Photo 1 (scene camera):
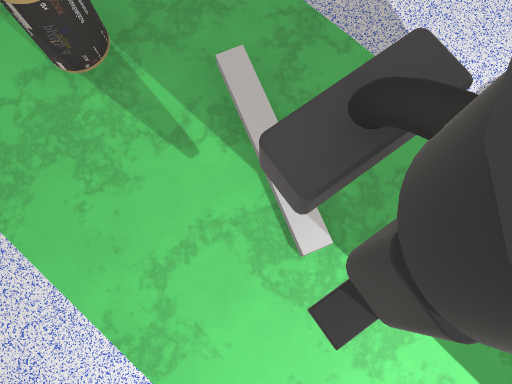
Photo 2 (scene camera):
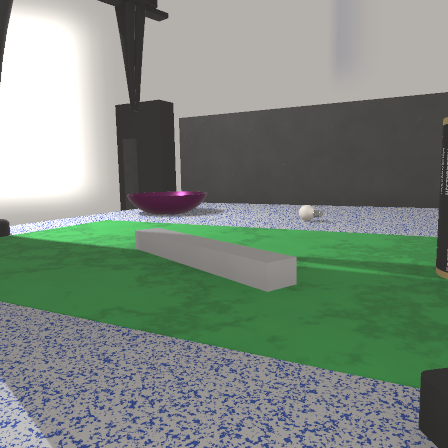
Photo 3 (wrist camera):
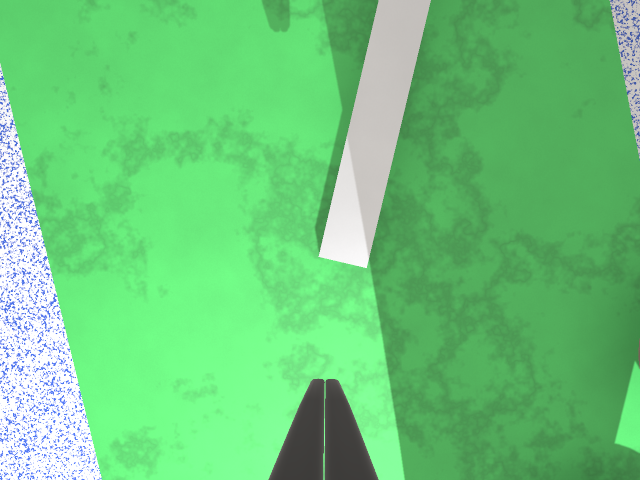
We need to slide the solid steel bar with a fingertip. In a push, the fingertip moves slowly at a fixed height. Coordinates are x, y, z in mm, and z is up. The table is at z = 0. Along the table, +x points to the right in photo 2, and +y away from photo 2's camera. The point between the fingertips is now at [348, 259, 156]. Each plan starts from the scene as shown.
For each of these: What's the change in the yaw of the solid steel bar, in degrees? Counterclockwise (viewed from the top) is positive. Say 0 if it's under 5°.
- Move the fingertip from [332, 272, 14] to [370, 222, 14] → 0
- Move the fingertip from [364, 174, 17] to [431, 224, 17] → -31
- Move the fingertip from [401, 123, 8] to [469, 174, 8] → 32
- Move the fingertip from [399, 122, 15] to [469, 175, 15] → 31
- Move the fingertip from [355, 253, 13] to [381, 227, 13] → 0
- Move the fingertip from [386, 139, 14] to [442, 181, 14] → -26
